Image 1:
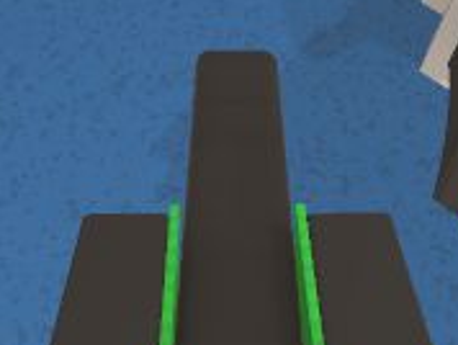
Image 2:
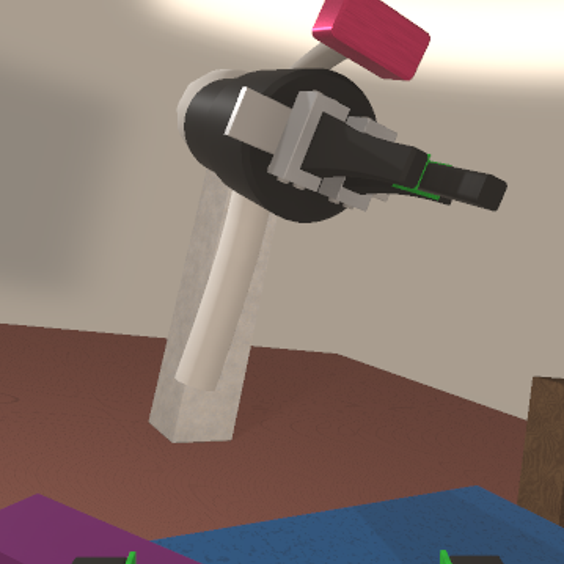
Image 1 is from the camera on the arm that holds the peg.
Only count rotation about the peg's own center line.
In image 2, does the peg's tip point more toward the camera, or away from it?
toward
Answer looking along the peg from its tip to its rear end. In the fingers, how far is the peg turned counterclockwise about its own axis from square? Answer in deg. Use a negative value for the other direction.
0
